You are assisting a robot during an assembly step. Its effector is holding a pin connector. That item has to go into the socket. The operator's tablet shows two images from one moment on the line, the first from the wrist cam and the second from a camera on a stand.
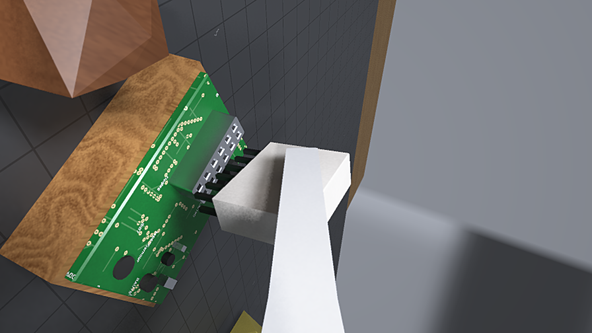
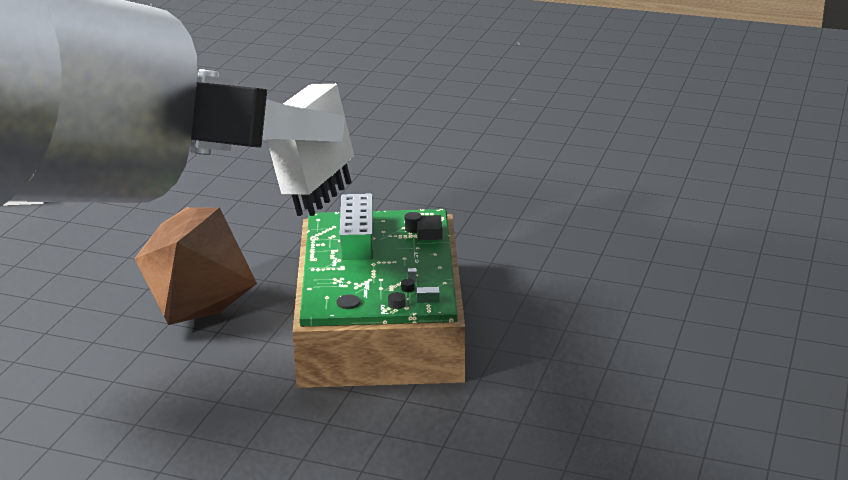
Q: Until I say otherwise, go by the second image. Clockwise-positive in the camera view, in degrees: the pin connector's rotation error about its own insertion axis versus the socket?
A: 28.2°

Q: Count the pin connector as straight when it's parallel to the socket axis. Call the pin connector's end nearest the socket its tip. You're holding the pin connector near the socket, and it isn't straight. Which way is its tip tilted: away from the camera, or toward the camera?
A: toward

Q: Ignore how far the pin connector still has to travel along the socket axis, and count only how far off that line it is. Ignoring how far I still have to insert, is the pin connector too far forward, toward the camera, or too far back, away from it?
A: It's too far forward.

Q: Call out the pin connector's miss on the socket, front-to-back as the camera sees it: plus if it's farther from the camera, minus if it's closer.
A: -8.4 mm

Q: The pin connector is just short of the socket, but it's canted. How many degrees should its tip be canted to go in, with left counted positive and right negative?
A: +10.5°

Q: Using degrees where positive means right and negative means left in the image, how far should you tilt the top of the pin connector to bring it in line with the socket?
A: 10.5°

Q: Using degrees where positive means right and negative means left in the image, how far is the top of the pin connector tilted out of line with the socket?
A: -10.5°

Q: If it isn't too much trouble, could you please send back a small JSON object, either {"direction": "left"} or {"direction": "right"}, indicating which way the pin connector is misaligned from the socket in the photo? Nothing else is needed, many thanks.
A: {"direction": "left"}
